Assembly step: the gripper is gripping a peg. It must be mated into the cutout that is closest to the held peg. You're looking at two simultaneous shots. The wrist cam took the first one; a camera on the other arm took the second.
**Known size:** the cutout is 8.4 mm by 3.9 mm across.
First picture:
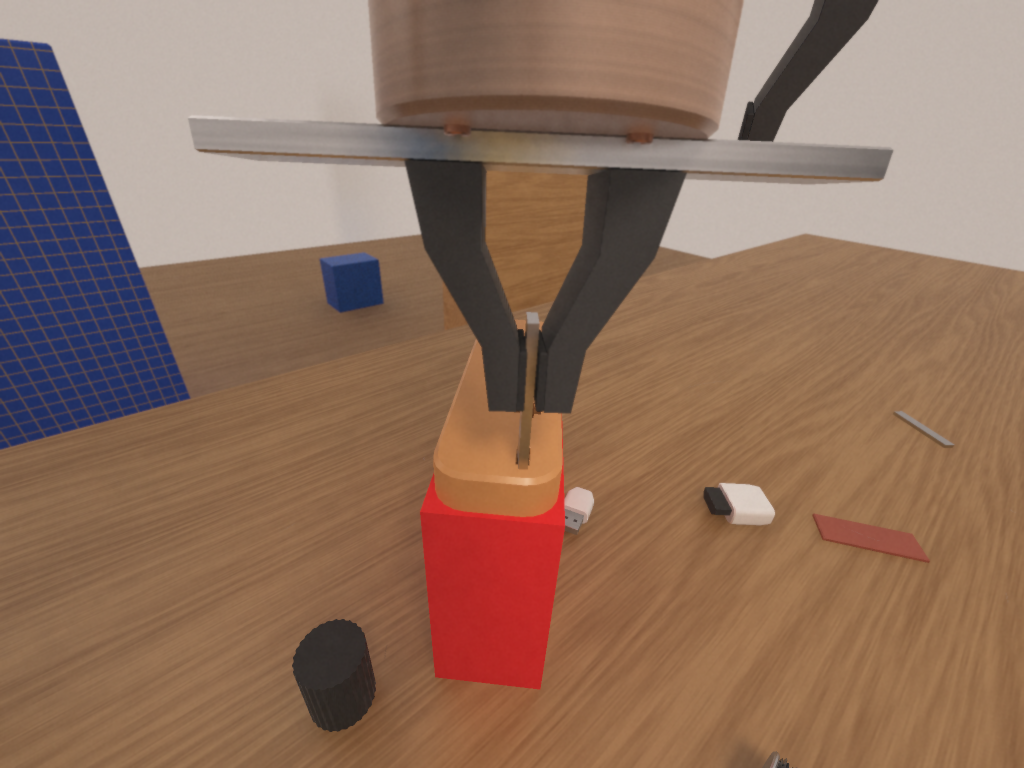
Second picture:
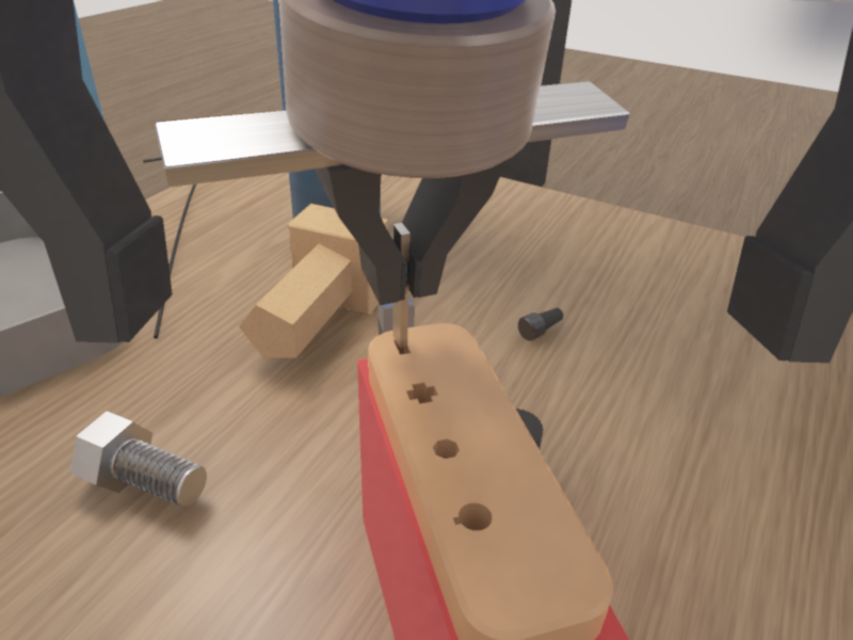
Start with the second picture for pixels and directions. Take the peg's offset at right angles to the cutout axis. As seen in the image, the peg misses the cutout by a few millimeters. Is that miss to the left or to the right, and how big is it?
To the left, 0.7 mm
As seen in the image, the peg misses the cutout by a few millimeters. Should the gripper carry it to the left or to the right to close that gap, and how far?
To the right, 0.7 mm
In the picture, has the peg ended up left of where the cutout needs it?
Yes
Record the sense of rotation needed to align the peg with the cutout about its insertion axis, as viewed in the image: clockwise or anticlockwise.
clockwise
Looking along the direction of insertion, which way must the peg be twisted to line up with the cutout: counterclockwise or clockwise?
clockwise
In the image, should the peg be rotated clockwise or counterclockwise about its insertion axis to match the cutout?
clockwise
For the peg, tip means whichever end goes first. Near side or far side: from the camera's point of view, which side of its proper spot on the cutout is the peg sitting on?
Far side
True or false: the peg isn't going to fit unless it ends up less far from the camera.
True
